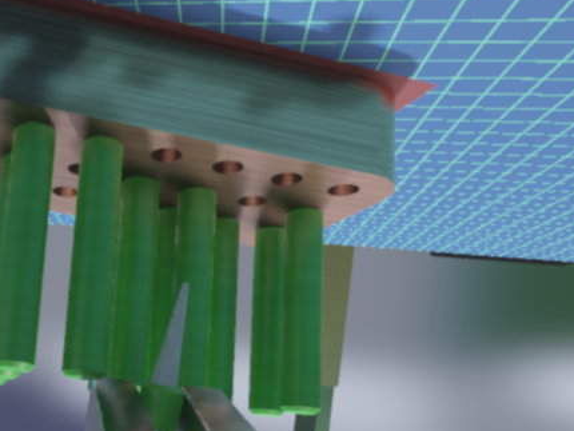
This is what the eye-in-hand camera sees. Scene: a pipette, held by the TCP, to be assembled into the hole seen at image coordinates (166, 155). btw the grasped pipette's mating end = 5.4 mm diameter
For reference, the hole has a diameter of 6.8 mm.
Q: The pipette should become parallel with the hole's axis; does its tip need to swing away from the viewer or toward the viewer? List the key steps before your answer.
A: If it were straight, the pipette would be seen about 74° from end-on
It's seen about 84° from end-on
Its back end leans 84 - 74 = 10° away from the viewer, so its tip points toward the viewer
Answer: Away
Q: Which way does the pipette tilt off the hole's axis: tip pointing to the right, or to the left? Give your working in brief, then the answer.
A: Tip at (185, 283)
20 mm back along its center line: (165, 379)
If it were straight, that would be at (180, 380)
The difference has a component of 15.4 px to the left
At about 5.08 px/mm, that's 15.4 / 5.08 = 3.0 mm
Its back end leans asin(3.0 / 20) = 9° that way, so its tip points to the right
Answer: Right
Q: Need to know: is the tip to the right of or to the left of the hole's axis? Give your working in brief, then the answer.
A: Tip at (185, 283), hole at (166, 155)
Gap along the axis ≈ 28.7 mm
Pushed straight in, it lands at (192, 152)
Its miss has a component of 26.5 px to the right
Scale that way ≈ 4.79 px/mm
Offset = 26.5 / 4.79 = 5.5 mm
Answer: Right
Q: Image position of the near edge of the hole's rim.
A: (166, 147)
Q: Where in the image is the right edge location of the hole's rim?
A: (182, 155)
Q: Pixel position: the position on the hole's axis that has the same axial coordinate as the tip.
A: (158, 283)
